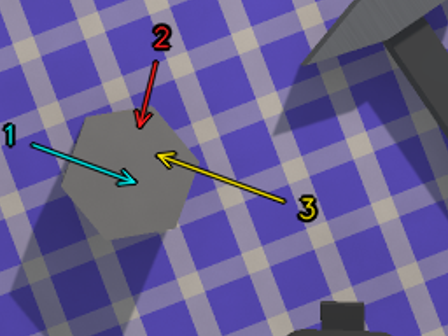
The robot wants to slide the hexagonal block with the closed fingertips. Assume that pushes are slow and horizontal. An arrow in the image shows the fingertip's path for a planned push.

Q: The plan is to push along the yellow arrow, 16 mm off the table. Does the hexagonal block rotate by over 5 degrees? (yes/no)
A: yes
